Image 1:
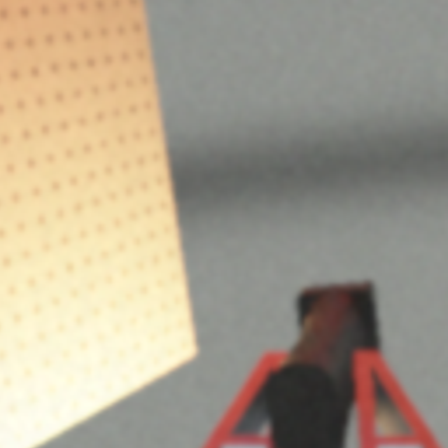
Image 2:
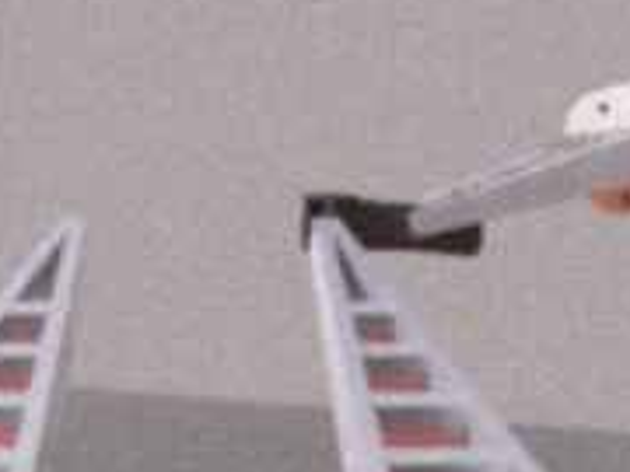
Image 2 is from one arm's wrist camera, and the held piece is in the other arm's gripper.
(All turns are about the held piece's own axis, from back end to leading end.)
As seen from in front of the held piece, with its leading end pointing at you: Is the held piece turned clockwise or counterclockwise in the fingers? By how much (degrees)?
clockwise, 7°
